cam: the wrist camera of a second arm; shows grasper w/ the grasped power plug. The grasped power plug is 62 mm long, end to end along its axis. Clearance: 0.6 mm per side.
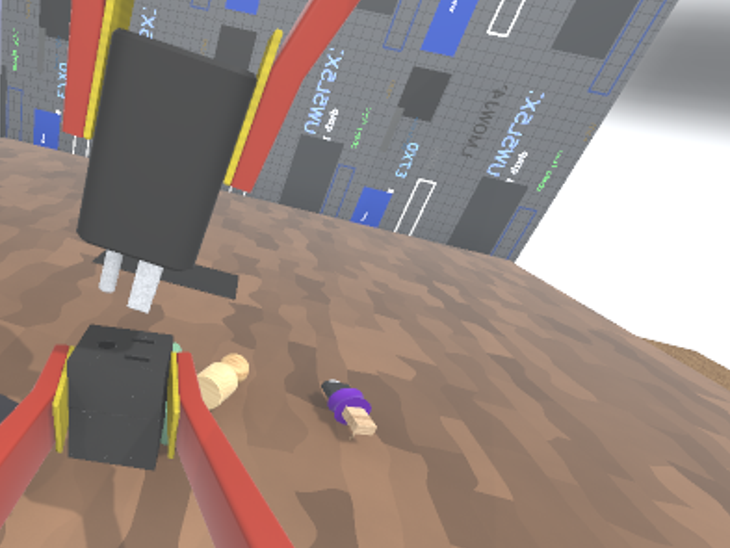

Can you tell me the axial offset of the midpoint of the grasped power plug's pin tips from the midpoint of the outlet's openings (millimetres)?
19 mm

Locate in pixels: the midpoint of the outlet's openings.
(124, 346)

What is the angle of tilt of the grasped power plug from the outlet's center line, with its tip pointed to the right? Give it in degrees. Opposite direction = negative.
-11

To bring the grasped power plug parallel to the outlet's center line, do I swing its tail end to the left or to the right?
left

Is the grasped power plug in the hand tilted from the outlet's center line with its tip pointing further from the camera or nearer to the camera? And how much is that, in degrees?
further, 5 degrees

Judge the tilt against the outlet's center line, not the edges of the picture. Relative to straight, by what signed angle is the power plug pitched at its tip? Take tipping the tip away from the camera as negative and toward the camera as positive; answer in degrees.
-5°

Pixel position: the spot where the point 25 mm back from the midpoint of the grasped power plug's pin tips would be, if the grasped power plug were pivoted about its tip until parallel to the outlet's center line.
(129, 208)

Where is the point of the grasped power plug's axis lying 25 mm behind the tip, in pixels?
(146, 213)

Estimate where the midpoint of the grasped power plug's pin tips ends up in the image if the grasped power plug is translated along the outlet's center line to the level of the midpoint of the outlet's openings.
(122, 351)

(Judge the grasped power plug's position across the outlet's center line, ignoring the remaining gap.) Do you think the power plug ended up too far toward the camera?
Yes

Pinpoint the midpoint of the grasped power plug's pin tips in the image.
(125, 295)

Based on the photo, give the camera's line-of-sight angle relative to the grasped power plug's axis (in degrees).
65 degrees

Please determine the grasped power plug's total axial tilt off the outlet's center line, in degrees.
12 degrees

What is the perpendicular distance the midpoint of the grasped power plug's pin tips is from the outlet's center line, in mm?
4 mm
